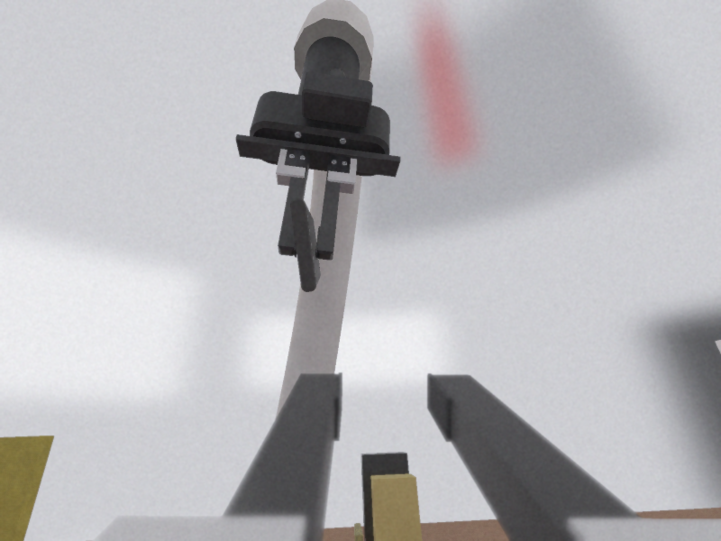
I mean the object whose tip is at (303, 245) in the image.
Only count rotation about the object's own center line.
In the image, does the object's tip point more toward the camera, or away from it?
Toward
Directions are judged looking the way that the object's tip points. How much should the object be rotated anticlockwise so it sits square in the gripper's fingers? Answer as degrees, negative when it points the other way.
13
